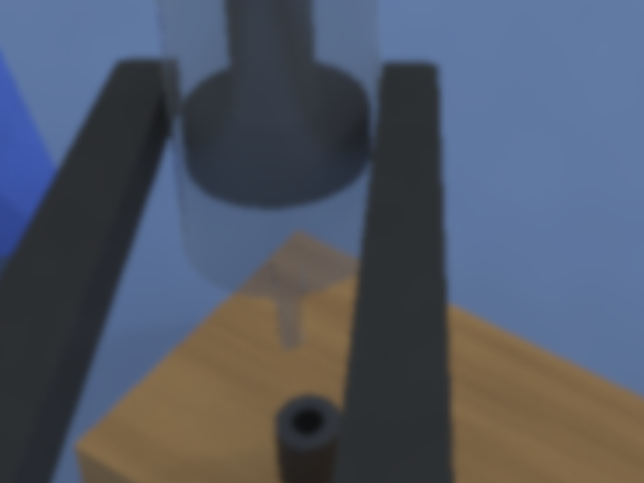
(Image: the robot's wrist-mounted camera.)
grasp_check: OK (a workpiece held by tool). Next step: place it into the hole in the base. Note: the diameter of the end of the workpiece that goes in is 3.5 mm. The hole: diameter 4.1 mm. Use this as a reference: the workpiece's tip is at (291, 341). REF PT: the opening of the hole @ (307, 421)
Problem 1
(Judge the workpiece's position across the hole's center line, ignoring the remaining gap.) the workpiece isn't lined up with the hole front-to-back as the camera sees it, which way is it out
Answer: back, away from the camera
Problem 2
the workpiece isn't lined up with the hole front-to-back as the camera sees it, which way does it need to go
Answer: forward, toward the camera
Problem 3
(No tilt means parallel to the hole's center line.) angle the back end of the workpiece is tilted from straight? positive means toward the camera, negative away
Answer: -6°
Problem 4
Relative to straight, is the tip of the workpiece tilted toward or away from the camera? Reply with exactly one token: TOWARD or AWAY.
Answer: TOWARD
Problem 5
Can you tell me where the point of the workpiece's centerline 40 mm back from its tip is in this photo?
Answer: (272, 51)
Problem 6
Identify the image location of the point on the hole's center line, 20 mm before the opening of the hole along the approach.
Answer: (301, 308)
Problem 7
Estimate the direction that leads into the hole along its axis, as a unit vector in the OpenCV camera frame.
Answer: [-0.04, 0.81, 0.59]
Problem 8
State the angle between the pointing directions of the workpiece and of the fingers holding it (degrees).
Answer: 90 deg
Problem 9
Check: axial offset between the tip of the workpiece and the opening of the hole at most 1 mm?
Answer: no
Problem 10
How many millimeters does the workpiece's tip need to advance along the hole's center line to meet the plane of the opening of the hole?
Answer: 11.4 mm
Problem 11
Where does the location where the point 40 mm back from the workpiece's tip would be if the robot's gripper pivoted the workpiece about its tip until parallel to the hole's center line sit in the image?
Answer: (273, 74)
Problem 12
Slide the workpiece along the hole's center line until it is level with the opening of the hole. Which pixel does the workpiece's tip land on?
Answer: (296, 403)
